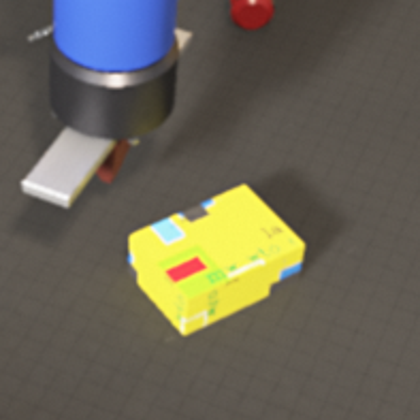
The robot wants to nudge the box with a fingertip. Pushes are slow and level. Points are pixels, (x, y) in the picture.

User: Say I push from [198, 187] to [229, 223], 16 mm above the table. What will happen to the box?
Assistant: It slides, and turns clockwise by about 15° (seen from above).
